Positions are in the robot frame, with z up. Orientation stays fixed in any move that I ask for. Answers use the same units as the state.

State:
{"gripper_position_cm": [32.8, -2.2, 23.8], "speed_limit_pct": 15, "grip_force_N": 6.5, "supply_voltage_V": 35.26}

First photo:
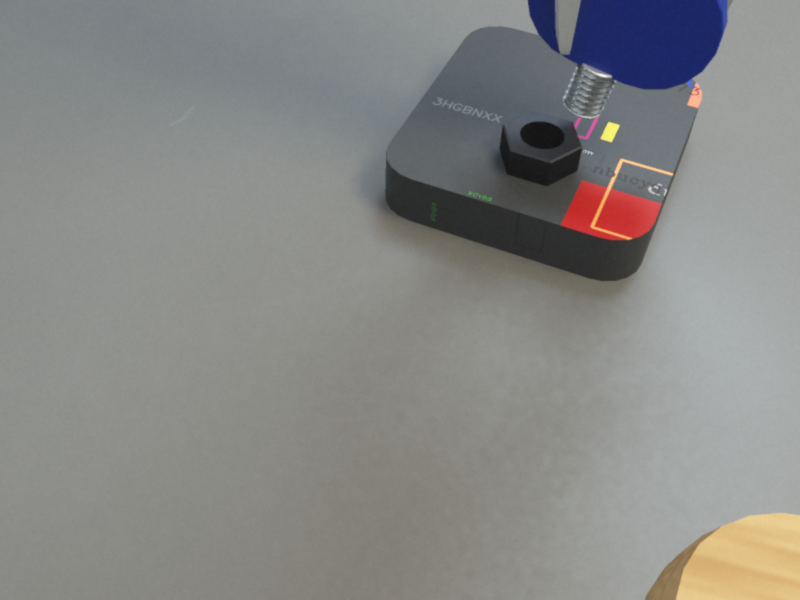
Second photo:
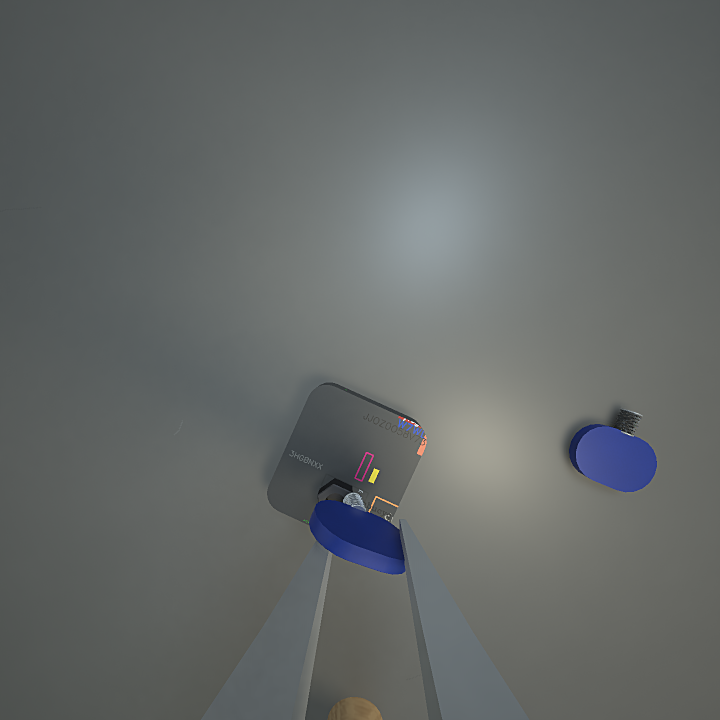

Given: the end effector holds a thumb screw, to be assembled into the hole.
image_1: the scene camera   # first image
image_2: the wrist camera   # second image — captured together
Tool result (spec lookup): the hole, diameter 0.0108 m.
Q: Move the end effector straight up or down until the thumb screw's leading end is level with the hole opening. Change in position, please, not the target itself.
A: [0.0, 0.0, -0.6]
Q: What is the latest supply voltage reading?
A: 35.26 V
